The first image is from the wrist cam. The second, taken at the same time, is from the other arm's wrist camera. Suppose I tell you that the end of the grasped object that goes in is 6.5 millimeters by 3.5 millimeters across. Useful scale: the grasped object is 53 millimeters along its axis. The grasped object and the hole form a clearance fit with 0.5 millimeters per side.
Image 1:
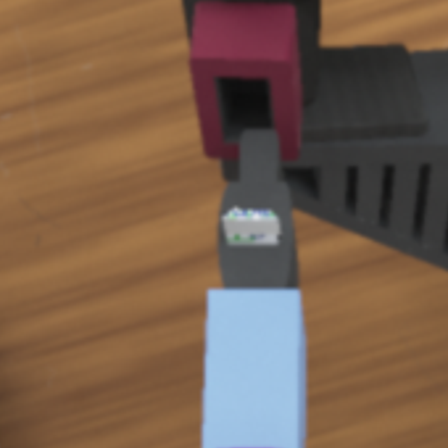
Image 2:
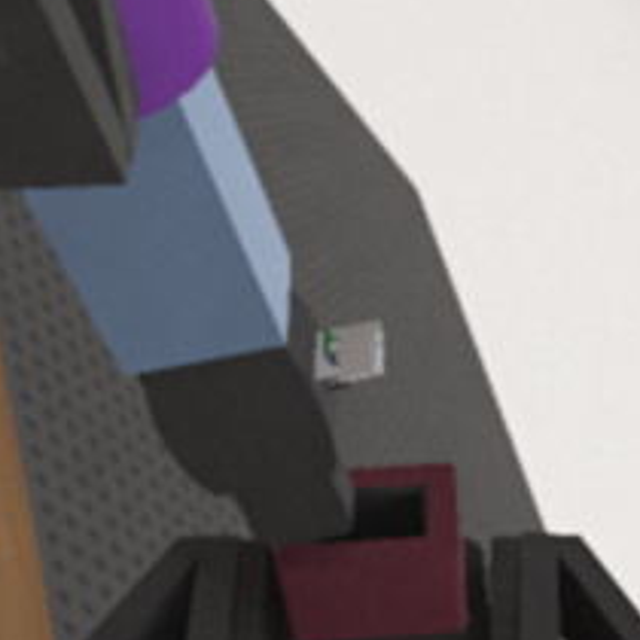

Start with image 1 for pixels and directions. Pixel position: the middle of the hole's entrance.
(246, 111)
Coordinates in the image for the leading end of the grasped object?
(262, 146)
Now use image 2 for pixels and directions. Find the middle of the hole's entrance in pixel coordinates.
(367, 514)
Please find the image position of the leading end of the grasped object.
(310, 524)
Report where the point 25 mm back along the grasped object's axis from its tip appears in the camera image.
(165, 224)
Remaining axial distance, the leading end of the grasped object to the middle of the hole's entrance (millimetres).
0.6 mm
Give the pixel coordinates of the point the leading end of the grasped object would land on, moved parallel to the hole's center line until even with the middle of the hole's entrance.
(312, 531)
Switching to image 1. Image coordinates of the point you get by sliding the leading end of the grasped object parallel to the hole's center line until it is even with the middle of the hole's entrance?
(263, 142)
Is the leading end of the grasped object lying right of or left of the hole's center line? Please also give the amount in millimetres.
Right, 1.8 mm
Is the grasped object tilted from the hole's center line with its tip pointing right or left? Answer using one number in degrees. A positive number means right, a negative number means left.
-3
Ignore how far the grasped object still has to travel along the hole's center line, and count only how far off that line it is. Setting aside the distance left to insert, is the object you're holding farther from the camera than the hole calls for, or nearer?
Farther
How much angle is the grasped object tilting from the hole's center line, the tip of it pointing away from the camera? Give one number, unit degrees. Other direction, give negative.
-9
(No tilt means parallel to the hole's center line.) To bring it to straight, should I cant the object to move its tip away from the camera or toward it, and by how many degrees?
Tip away from the camera, 9°
